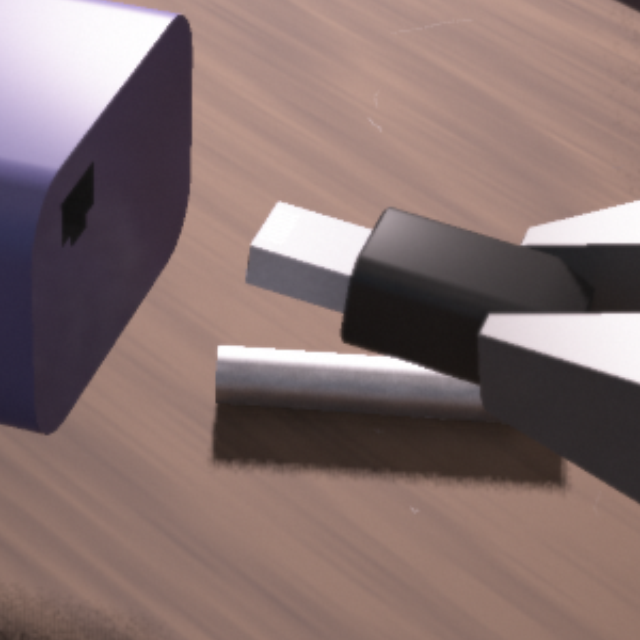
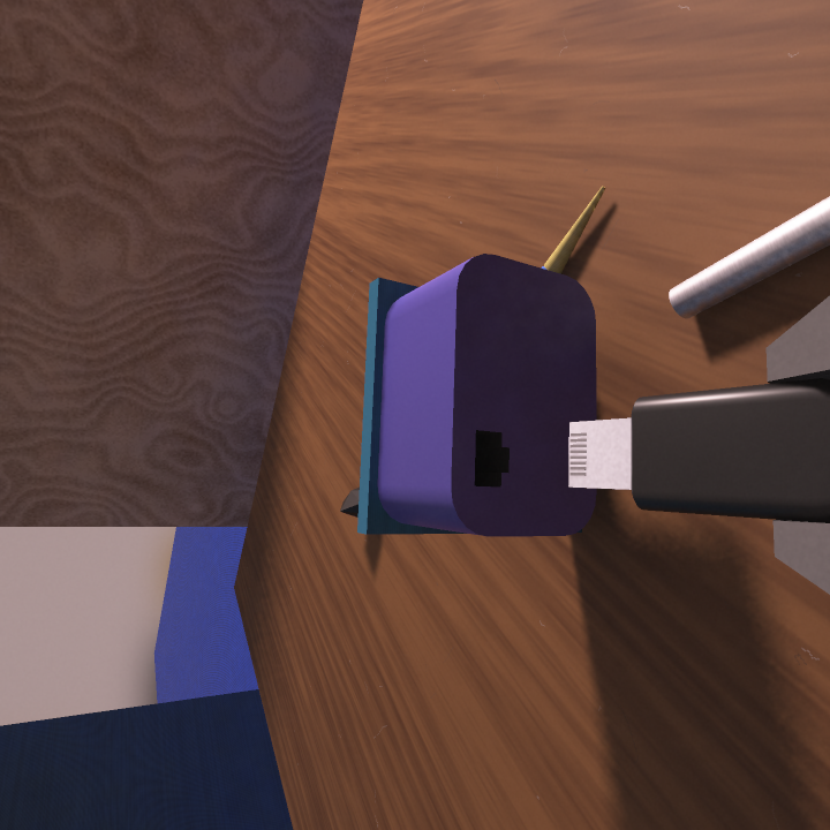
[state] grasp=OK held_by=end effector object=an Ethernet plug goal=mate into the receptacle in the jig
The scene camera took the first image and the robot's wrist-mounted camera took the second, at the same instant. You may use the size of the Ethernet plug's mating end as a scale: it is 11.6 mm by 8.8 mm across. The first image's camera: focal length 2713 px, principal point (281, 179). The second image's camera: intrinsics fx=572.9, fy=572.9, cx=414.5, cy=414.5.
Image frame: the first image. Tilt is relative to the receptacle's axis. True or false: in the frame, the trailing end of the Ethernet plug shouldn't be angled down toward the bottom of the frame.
True

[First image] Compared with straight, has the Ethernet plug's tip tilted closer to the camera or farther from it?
Closer to the camera.
